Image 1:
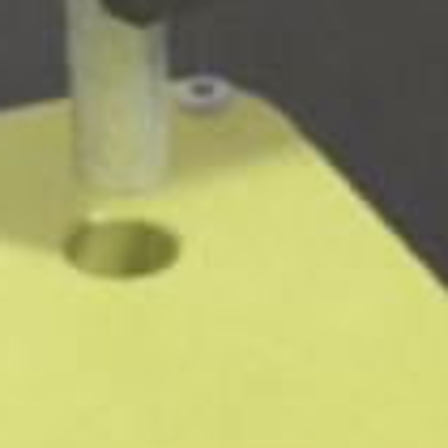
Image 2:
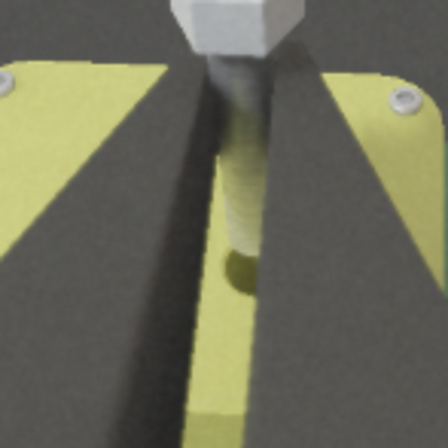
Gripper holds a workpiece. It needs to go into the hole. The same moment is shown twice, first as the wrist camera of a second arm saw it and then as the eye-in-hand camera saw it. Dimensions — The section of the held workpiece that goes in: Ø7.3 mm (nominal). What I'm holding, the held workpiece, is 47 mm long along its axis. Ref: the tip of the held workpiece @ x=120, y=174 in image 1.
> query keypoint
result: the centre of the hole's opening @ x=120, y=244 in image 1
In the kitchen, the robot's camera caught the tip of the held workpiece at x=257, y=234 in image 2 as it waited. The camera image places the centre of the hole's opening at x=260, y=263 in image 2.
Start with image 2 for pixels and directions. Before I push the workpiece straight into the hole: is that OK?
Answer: Yes. It's lined up and straight, so slide it straight in.
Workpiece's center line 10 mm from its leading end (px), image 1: x=117, y=62
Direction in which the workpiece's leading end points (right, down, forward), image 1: [0.02, 0.85, 0.52]
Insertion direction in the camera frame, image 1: [0.01, 0.85, 0.52]
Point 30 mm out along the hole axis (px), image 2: x=245, y=112
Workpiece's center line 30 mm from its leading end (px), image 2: x=243, y=72
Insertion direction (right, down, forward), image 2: [0.02, 0.72, 0.69]
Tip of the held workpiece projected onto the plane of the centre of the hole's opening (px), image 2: x=259, y=263
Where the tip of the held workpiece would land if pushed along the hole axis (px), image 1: x=121, y=244

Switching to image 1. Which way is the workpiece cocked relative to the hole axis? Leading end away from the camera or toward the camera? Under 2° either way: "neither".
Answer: neither
